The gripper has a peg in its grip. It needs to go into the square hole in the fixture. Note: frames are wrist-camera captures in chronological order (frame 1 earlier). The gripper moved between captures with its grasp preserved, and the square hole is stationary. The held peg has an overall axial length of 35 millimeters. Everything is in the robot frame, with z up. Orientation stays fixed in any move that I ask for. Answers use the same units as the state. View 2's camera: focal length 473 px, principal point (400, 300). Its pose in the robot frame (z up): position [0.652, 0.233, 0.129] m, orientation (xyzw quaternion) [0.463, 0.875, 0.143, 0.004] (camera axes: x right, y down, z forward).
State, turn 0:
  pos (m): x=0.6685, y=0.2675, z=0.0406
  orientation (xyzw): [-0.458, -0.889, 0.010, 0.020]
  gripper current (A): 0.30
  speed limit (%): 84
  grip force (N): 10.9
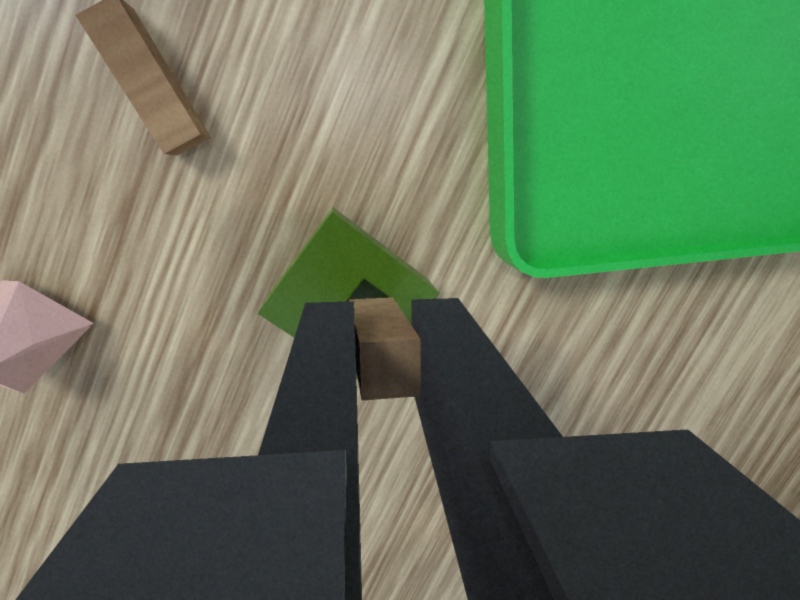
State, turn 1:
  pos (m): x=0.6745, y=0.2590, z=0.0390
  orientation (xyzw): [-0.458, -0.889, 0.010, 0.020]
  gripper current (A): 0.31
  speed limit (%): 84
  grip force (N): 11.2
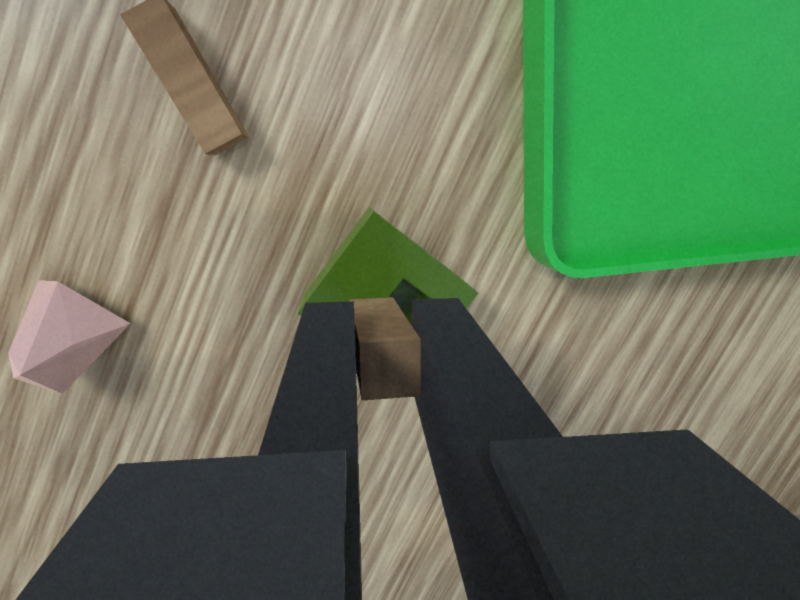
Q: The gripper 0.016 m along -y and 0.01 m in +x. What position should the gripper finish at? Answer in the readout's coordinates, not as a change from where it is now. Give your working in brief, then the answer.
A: Now at x=0.6745, y=0.2590, z=0.0390
Move by x=0.0100, y=-0.0160, z=0.0000
x: 0.6745 + 0.0100 = 0.6845
y: 0.2590 - 0.0160 = 0.2430
z: 0.0390 + 0.0000 = 0.0390
Answer: x=0.6845, y=0.2430, z=0.0390
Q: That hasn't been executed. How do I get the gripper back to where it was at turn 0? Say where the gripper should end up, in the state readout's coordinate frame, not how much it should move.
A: x=0.6685, y=0.2675, z=0.0406
